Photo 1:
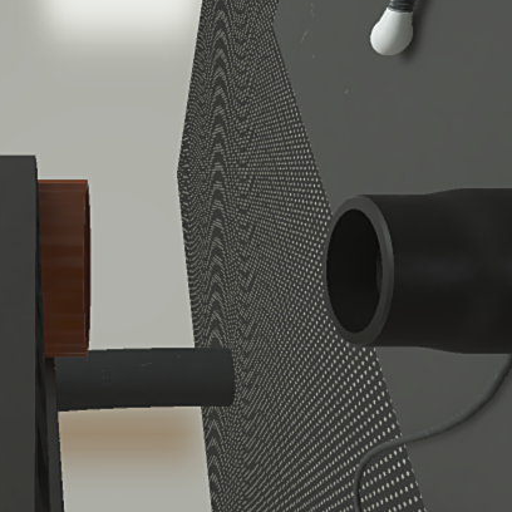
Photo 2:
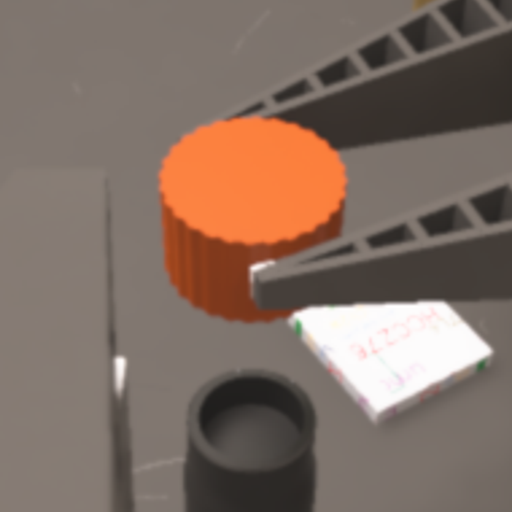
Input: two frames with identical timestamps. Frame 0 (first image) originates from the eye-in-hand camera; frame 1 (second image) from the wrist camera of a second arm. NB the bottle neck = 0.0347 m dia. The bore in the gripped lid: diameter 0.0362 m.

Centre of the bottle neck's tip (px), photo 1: (351, 270)
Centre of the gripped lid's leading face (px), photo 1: (87, 268)
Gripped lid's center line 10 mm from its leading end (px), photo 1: (44, 268)
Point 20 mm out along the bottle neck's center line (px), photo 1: (264, 270)
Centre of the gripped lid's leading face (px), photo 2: (252, 257)
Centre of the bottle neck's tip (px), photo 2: (251, 417)
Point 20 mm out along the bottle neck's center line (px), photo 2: (252, 369)
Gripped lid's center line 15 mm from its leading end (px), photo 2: (252, 210)
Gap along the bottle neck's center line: 60 mm
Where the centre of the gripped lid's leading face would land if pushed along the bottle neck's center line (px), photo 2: (248, 417)
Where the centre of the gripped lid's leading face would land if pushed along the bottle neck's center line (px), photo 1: (350, 268)

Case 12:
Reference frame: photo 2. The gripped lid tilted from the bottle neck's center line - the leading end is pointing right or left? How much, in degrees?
0.2° right
